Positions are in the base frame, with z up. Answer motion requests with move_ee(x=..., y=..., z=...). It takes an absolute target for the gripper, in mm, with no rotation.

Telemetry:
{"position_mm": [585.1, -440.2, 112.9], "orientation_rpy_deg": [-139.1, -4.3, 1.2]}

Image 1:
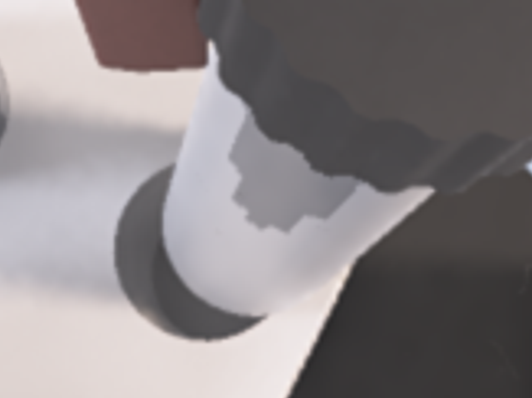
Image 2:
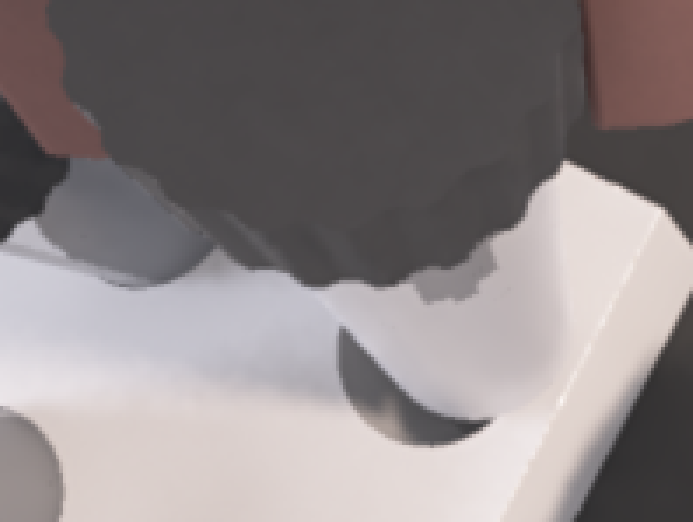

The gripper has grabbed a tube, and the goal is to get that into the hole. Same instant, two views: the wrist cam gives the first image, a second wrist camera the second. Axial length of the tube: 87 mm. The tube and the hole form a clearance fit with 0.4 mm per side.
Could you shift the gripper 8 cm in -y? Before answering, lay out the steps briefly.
Now at [585.1, -440.2, 112.9]
Move by [0.0, -80.0, 0.0]
x: 585.1 + 0.0 = 585.1
y: -440.2 - 80.0 = -520.2
z: 112.9 + 0.0 = 112.9
=> move_ee(x=585.1, y=-520.2, z=112.9)
